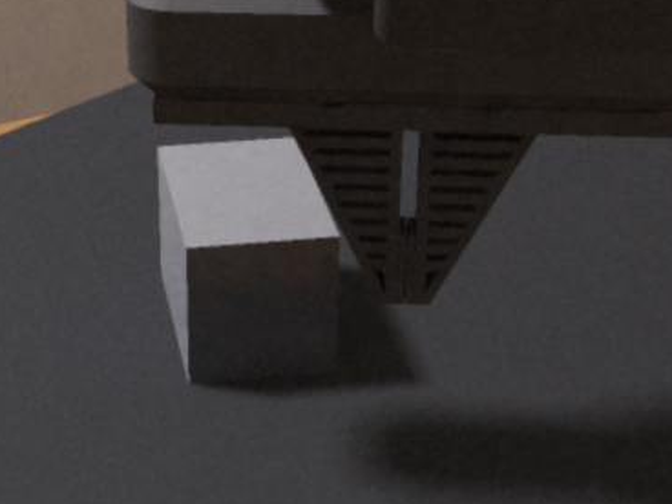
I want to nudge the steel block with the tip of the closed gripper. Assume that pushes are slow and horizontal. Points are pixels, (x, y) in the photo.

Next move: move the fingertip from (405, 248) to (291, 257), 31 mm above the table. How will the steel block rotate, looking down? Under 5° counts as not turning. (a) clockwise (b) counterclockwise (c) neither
a

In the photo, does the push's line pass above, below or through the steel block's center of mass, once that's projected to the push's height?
Below it

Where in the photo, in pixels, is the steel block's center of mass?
(244, 255)

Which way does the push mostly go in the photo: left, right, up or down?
left
